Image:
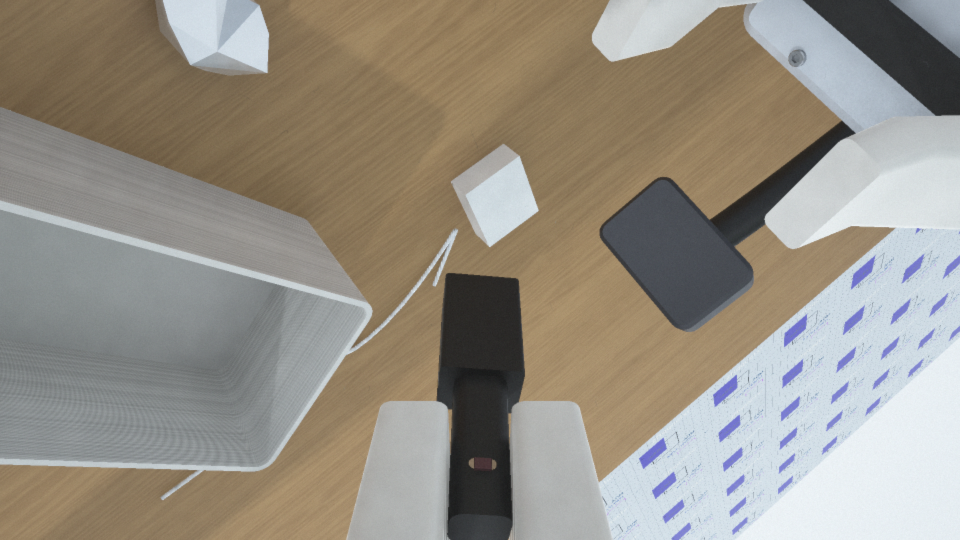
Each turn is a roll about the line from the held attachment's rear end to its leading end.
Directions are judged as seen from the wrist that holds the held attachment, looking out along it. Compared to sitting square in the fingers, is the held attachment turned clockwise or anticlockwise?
Clockwise
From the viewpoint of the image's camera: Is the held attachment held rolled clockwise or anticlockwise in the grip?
Clockwise
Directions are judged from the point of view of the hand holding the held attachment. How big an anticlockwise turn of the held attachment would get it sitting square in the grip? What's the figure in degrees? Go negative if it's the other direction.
6.2
